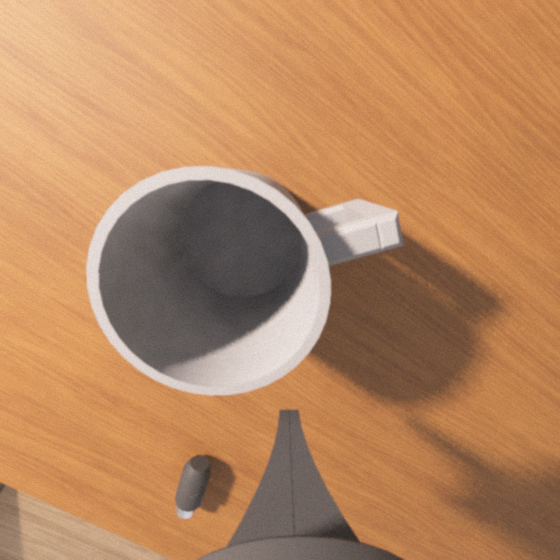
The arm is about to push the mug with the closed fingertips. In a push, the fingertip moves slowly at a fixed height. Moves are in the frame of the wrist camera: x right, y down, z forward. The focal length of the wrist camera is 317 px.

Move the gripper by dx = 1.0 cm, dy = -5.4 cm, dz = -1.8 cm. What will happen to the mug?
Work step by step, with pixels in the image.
The push goes from (288, 412) to (316, 292).
In the image, it goes mostly up.
The center of mass is at (245, 251). Projected to the push's height, it's at (236, 270).
The push's line passes right of the center of mass.
Pushing up, right of the center of mass, turns it counterclockwise.
Answer: It slides, and turns counterclockwise by about 20° (seen from above).
